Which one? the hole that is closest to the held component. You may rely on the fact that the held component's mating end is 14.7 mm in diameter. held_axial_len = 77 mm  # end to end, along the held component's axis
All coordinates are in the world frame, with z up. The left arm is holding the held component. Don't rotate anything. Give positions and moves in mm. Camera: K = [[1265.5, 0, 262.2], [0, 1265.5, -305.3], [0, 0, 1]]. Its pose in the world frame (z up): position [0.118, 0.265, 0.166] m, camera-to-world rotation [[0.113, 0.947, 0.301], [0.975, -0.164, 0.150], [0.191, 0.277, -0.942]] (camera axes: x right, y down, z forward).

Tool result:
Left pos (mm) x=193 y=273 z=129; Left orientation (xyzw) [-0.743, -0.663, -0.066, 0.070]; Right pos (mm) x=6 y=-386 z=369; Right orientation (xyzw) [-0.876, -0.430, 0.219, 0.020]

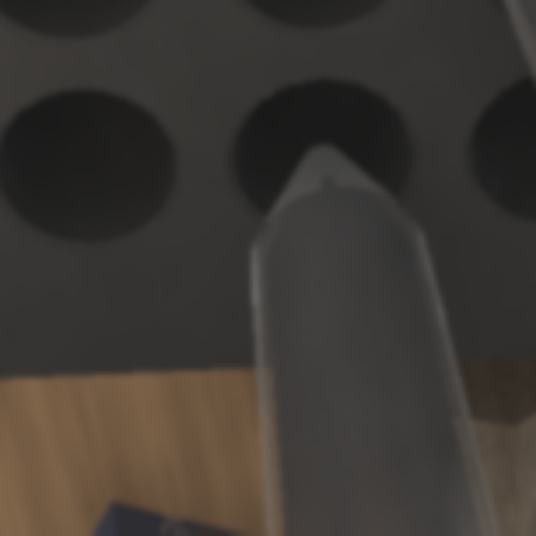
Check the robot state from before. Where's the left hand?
x=193 y=273 z=129

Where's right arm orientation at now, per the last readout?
[-0.876, -0.430, 0.219, 0.020]

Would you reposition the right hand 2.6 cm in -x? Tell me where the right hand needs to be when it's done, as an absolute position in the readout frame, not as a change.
x=-20 y=-386 z=369

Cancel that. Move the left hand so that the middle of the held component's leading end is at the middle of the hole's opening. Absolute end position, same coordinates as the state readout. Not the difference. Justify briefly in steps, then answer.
Now at x=193 y=273 z=129
Move by x=1 y=0 z=-1
x: 193 + 1 = 194
y: 273 + 0 = 273
z: 129 - 1 = 128
Answer: x=194 y=273 z=128
